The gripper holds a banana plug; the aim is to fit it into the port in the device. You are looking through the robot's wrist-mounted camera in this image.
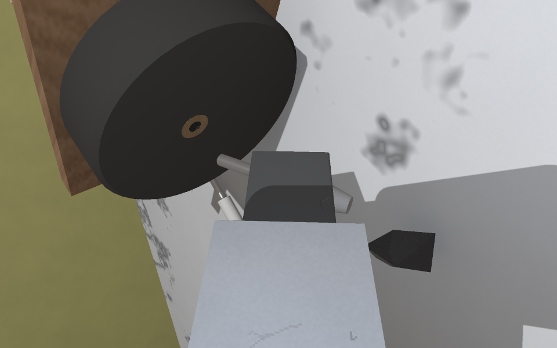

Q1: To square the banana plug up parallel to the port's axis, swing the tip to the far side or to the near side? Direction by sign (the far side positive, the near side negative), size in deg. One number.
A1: -6
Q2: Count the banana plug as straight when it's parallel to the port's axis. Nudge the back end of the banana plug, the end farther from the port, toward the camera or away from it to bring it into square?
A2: Away from it
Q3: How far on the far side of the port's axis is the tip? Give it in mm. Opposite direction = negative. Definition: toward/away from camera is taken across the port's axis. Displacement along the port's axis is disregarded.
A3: 4
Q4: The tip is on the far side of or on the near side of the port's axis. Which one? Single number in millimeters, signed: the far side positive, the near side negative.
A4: 4
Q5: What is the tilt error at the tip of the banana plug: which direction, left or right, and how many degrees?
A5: Left, 27°
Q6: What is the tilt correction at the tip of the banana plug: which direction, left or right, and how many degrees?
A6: Right, 27°
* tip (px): (219, 159)
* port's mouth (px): (195, 126)
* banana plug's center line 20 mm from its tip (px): (272, 178)
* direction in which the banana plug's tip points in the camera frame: [-0.88, -0.31, 0.37]
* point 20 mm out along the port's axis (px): (229, 168)
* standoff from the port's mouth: 13 mm
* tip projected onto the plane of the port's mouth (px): (197, 132)
